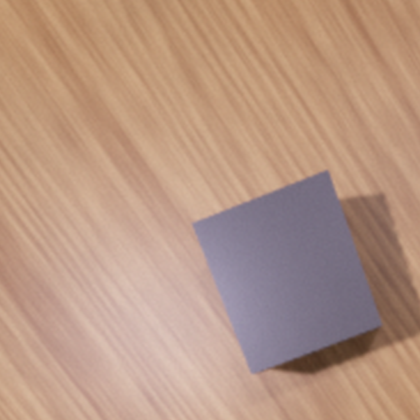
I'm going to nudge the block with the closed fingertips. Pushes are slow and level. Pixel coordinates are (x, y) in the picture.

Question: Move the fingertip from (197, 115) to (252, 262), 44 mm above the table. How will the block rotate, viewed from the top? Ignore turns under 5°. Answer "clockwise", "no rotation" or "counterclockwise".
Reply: counterclockwise

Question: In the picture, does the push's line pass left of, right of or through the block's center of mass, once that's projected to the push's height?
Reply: Left of it

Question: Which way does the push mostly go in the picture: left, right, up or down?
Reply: down
